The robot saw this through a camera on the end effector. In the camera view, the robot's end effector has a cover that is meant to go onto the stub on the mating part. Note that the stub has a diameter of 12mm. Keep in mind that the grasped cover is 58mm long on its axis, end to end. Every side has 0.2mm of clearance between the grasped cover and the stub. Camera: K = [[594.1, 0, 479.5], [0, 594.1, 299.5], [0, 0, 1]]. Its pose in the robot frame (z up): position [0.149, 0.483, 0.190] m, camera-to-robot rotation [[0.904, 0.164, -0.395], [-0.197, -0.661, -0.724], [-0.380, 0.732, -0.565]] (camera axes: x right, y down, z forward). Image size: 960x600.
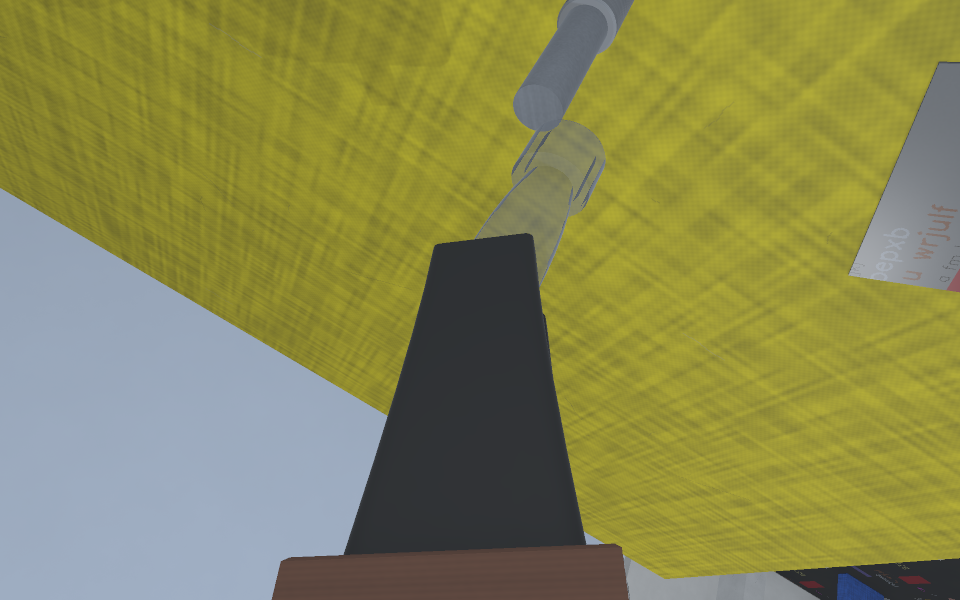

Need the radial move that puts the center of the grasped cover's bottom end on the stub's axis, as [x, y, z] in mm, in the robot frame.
[-10.6, 2.8, 0.0]
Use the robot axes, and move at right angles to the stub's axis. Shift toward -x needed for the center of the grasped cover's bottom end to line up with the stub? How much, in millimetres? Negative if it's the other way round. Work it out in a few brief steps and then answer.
Move to the right ≈ -10.6 mm, along [0.86, -0.51, 0.00]
Move away from the viewer ≈ 3.0 mm, along [-0.51, -0.86, 0.00]
x: -10.6 × 0.86 + 3.0 × -0.51 = -10.6 mm
=> 10.6
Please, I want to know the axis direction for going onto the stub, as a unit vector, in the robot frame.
[0.00, 0.00, -1.00]
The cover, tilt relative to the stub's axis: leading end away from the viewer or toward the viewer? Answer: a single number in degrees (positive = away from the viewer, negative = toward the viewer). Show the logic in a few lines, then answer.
If it were straight, the cover would be seen about 40° from end-on
It's seen about 41° from end-on
Its tail end leans 41 - 40 = 1° away from the viewer, so its leading end points toward the viewer
=> -1
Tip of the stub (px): x=537, y=108
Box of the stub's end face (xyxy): [513, 84, 562, 131]
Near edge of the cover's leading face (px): x=584, y=125
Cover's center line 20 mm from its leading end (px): x=533, y=213
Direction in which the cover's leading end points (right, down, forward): [0.41, -0.73, 0.54]
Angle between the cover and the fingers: 24°
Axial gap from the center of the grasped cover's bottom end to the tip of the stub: 12.0 mm
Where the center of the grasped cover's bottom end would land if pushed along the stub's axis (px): x=583, y=121
